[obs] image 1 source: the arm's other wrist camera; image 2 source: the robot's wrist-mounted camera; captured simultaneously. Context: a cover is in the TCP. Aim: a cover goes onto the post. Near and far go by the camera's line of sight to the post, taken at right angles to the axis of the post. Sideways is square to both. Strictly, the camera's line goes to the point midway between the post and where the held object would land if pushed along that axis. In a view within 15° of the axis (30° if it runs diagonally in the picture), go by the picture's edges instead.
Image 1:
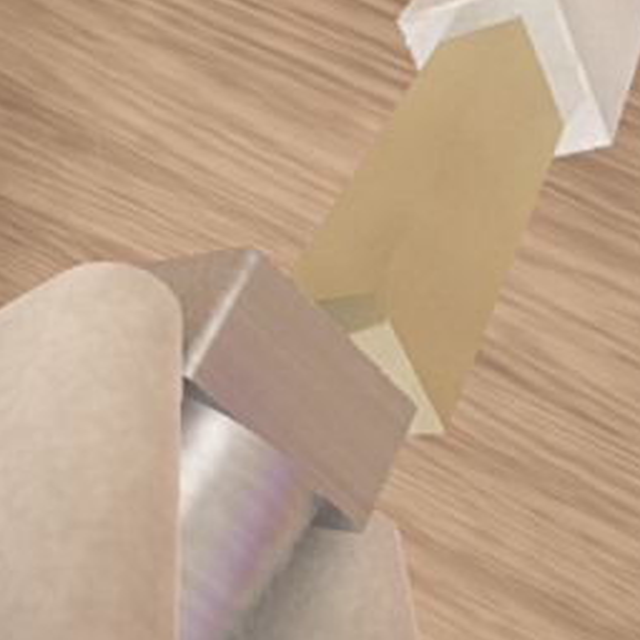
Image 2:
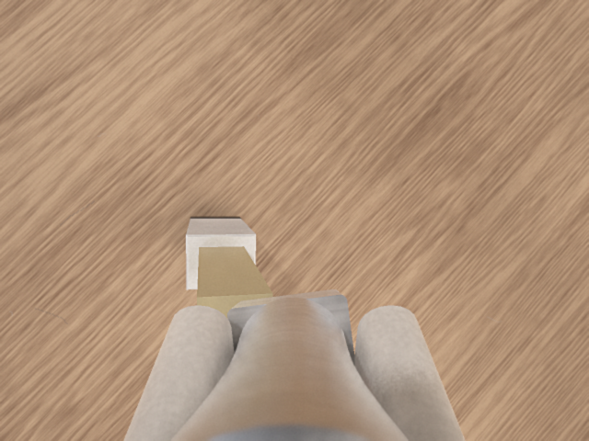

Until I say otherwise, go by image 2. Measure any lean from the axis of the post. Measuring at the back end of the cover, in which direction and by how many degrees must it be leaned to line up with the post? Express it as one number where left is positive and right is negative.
-8°

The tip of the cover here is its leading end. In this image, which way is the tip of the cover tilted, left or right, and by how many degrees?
Right, 8 degrees

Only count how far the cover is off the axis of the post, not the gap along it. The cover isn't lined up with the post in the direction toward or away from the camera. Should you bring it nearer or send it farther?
Nearer

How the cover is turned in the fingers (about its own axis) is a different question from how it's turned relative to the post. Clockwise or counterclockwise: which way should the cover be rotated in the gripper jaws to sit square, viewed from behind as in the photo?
Clockwise

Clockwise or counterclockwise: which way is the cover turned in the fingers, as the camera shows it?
counterclockwise

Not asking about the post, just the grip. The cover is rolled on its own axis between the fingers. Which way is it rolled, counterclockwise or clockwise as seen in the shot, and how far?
Counterclockwise, 7°

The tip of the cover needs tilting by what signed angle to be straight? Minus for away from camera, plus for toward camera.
+17°

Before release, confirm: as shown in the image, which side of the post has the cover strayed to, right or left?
Right

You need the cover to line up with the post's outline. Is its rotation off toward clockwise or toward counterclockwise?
It's off toward counterclockwise.

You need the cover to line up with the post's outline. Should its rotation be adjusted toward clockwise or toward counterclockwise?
It should be adjusted toward clockwise.
